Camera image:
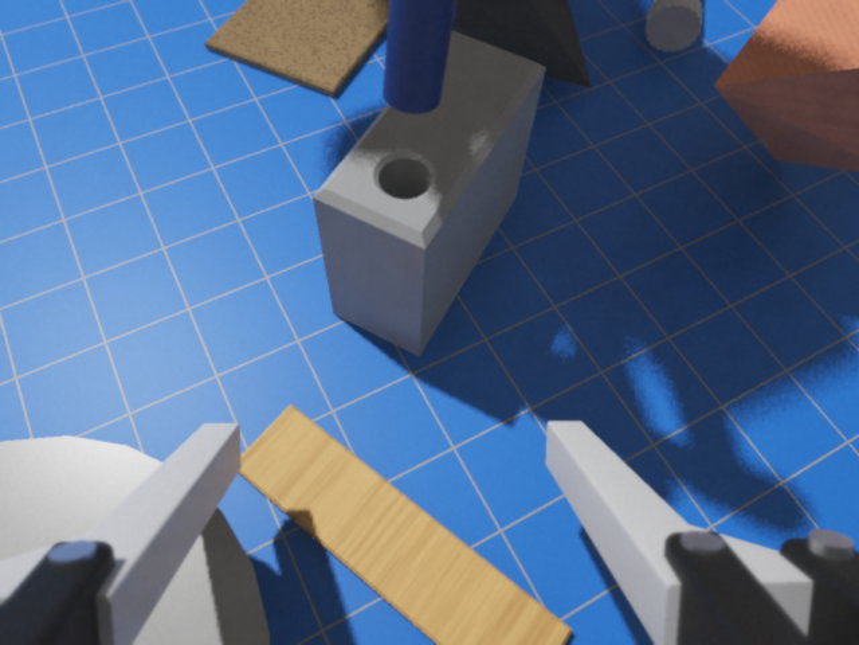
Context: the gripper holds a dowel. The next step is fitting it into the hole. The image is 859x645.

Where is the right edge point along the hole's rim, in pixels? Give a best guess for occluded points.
(431, 175)

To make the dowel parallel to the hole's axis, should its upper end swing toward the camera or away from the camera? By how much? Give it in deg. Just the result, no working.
Toward, 7°

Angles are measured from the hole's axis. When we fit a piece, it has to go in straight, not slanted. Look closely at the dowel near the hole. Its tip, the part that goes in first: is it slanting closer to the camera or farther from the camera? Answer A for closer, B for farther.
A

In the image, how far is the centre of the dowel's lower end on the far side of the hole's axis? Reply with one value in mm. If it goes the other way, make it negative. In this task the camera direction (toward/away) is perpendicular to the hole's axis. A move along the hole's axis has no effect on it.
-1

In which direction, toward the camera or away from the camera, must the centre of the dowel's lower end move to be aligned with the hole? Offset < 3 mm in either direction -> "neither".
neither

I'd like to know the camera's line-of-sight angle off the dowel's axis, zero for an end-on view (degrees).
55°

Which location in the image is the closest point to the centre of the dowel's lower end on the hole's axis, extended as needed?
(405, 93)

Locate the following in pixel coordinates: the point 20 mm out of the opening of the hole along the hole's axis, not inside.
(405, 95)

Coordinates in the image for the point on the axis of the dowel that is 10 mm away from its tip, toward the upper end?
(418, 41)

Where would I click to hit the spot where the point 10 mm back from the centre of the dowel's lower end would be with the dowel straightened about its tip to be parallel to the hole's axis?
(412, 45)

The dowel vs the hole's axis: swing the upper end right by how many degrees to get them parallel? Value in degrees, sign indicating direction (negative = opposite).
-5

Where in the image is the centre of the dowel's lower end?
(411, 95)

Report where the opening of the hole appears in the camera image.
(405, 175)

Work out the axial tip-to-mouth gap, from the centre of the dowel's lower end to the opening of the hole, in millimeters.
20 mm

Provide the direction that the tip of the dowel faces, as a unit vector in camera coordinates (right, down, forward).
[-0.12, 0.58, 0.80]

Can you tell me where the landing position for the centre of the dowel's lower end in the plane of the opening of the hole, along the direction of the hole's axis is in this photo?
(410, 177)

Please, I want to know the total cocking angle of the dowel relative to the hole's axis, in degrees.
8°
